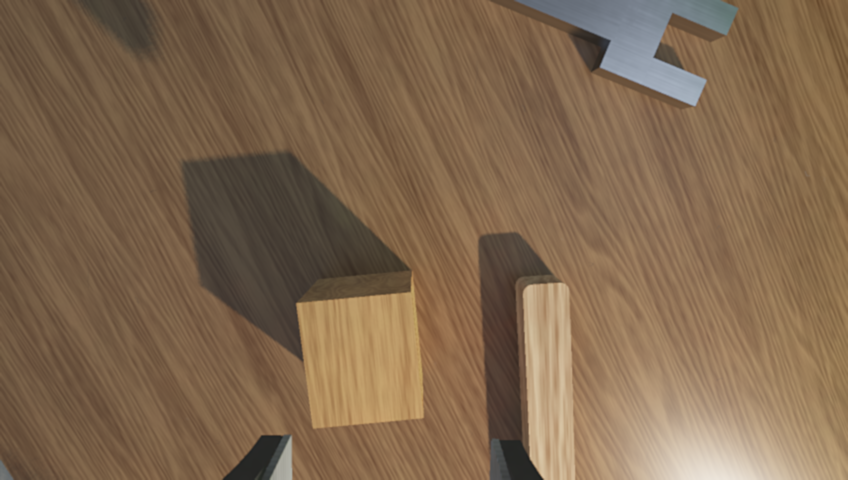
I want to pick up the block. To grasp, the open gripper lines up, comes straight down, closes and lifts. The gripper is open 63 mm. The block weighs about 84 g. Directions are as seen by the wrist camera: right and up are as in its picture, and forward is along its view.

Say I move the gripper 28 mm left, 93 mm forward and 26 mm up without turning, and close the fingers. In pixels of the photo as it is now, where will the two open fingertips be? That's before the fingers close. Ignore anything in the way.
(286, 324) and (410, 327)

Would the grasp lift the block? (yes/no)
no
